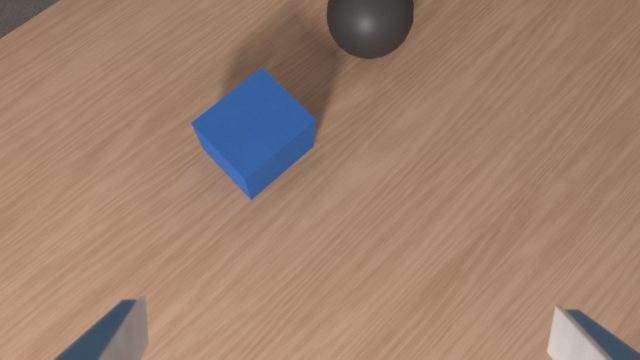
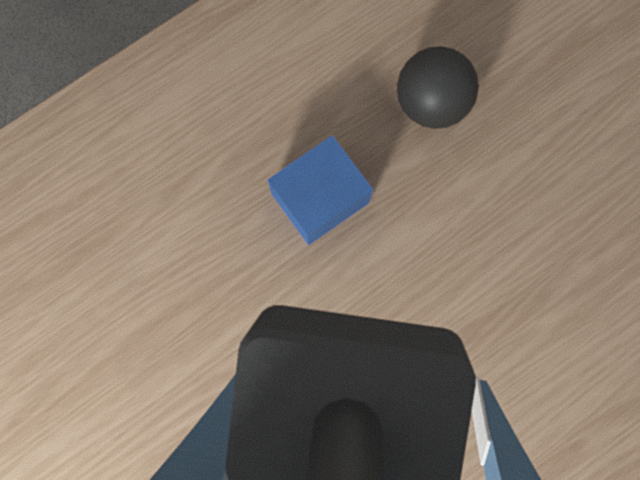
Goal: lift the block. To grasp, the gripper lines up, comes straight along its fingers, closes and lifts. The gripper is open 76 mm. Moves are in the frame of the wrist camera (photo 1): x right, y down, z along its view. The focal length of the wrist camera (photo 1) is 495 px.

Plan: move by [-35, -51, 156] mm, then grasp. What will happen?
It's held firmly, and lifts cleanly.

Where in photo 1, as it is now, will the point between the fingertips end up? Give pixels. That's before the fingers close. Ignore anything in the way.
[262, 131]

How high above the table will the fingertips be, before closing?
19 mm

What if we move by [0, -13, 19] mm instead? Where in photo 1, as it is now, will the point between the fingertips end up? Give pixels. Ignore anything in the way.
[346, 240]

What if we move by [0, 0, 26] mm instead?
[345, 293]

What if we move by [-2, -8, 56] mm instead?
[332, 243]
